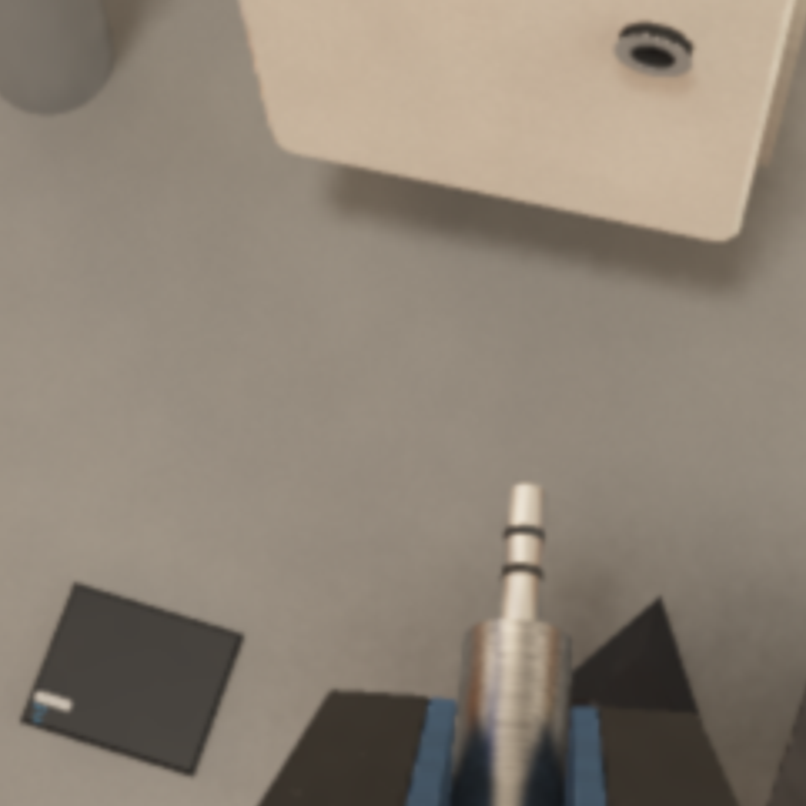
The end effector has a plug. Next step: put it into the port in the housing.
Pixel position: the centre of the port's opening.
[652, 56]
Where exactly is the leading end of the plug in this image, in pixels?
[527, 488]
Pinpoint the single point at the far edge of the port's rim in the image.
[650, 67]
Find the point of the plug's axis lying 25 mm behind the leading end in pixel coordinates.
[509, 770]
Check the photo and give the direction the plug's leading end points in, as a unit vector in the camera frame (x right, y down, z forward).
[0.06, -0.85, 0.52]
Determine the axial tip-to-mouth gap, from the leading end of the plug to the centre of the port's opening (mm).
42 mm
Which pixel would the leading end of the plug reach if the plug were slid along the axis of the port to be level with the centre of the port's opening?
[629, 57]
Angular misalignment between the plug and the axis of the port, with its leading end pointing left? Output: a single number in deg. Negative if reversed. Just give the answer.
9
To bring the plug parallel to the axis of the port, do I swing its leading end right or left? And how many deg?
Right, 9°
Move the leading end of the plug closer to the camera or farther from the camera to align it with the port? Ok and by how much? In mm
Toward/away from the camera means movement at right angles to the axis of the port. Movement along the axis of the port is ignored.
Closer, 1 mm
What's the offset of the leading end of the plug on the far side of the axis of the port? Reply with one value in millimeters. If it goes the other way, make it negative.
1
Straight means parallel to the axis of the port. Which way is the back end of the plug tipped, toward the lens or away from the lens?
Toward the lens
